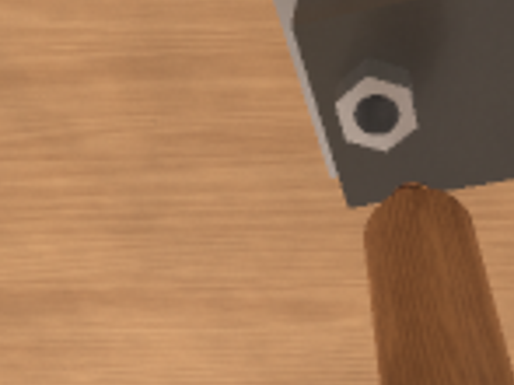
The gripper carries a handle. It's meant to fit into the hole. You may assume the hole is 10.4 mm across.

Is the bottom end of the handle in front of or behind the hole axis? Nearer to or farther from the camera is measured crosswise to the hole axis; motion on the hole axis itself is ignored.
Behind

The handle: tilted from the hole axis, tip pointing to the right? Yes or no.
No

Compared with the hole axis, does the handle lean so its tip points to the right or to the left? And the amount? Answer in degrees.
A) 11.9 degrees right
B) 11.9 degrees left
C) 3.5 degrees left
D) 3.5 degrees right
C

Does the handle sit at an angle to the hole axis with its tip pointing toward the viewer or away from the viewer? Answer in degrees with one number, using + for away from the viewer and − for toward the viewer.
+9.7

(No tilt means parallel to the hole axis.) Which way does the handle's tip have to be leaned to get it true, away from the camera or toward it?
Toward
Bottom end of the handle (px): [412, 201]
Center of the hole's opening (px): [376, 115]
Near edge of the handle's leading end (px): [411, 181]
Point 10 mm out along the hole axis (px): [376, 139]
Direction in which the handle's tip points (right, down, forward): [-0.06, -0.56, 0.83]
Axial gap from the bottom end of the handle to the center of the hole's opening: 19.7 mm
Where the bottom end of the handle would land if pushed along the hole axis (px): [409, 151]
